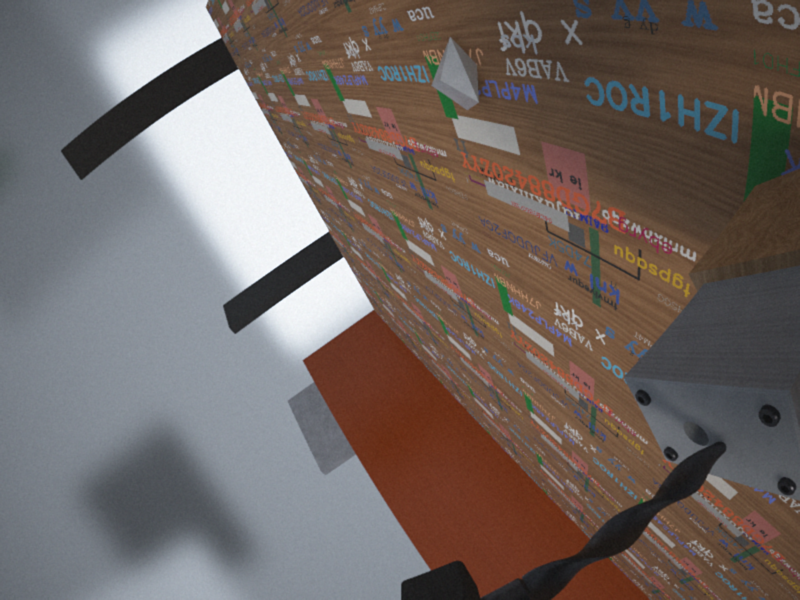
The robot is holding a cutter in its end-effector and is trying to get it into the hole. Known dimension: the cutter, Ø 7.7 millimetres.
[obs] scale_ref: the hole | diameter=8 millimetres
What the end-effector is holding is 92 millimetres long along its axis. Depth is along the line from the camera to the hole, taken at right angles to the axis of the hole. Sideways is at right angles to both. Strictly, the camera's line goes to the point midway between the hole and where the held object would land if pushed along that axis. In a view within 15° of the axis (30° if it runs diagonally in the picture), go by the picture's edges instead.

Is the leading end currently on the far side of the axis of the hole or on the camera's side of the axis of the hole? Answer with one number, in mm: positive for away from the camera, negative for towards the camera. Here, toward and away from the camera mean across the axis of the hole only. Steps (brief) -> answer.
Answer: Leading end at (718, 449), hole at (695, 433)
Gap along the axis ≈ 1.1 mm
Pushed straight in, it lands at (720, 445)
Its miss has a component of 7.0 px towards the camera
Scale that way ≈ 2.1 px/mm
Offset = 7.0 / 2.1 = 3.3 mm
Final answer: -3.3
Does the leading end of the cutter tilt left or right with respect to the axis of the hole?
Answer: Right
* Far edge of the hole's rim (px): (691, 440)
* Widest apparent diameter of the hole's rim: 31 px
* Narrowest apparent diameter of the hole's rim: 16 px
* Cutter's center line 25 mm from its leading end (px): (637, 520)
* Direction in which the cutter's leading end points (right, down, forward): [0.88, -0.47, 0.09]
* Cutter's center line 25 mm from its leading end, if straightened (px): (647, 533)
